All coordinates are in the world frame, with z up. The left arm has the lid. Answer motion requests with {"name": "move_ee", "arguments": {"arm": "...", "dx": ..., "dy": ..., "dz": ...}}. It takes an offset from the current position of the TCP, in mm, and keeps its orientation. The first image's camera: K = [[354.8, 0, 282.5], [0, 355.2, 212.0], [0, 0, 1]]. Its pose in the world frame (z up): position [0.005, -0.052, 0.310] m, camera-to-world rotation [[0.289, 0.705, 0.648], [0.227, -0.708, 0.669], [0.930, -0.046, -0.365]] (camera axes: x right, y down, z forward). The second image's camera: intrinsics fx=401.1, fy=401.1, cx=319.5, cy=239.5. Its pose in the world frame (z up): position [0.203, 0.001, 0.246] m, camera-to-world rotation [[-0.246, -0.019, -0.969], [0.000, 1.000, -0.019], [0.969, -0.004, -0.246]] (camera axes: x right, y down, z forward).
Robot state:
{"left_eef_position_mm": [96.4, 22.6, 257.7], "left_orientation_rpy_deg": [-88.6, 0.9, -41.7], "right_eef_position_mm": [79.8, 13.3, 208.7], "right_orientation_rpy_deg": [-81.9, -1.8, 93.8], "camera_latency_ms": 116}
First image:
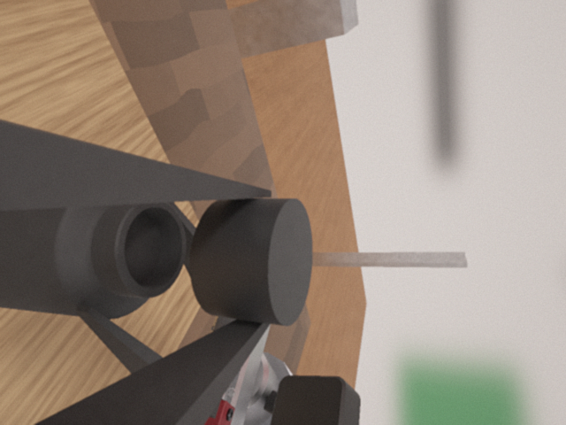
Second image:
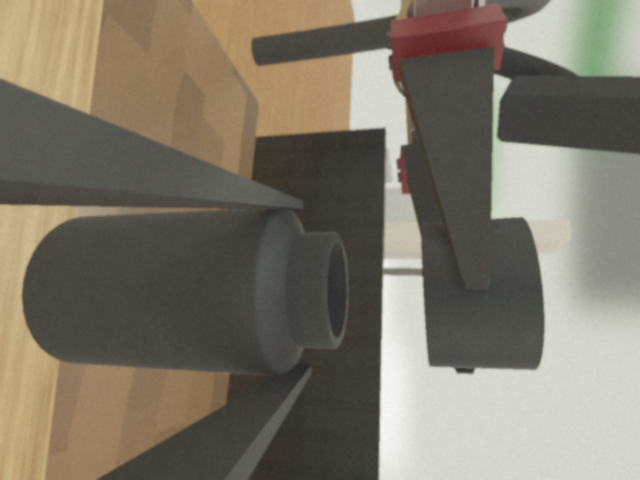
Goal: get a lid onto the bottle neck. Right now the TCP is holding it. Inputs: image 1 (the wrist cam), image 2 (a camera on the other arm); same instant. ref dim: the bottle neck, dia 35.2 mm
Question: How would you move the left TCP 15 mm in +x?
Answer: {"name": "move_ee", "arguments": {"arm": "left", "dx": 15.0, "dy": 0.0, "dz": 0.0}}
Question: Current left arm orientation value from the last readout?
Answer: [-88.6, 0.9, -41.7]
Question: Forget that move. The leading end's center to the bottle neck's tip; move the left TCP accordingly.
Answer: {"name": "move_ee", "arguments": {"arm": "left", "dx": -4.9, "dy": 0.1, "dz": -25.8}}
